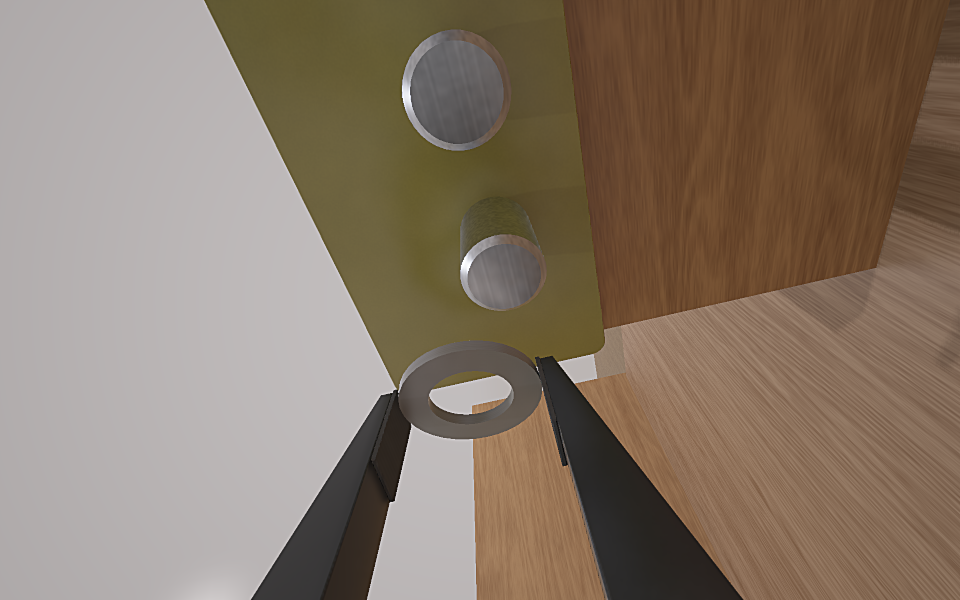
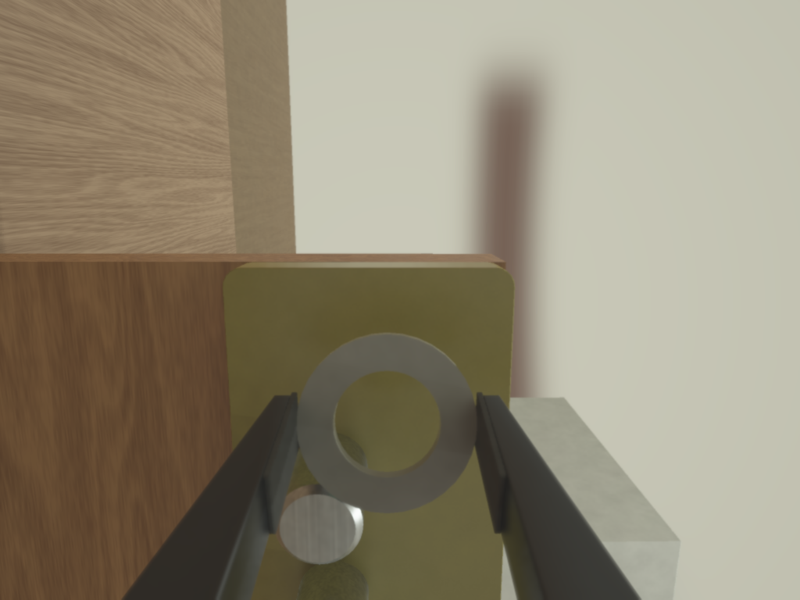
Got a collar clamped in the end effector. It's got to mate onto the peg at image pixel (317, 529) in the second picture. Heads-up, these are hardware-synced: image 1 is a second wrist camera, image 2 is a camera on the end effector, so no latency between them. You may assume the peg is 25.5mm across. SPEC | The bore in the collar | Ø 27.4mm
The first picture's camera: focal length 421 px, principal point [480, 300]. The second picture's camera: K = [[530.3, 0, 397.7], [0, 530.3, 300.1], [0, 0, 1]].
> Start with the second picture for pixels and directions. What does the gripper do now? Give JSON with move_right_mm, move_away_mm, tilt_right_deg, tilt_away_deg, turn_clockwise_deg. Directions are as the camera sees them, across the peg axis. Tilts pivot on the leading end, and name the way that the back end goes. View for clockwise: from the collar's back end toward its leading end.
{"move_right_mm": -14.8, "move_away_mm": 37.2, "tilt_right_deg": 2, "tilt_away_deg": 9, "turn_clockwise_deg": 0}
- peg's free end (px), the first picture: [504, 277]
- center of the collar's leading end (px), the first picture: [470, 389]
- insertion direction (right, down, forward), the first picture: [-0.04, -0.52, 0.85]
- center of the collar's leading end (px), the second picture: [387, 420]
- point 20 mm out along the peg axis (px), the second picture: [307, 579]
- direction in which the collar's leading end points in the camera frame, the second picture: [-0.01, -0.04, 1.00]
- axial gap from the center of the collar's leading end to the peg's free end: 4.9 mm
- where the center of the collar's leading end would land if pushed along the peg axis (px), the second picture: [387, 412]
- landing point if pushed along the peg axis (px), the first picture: [470, 379]

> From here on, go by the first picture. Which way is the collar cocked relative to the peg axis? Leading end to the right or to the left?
left

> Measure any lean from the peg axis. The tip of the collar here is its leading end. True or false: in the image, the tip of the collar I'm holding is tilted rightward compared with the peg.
False
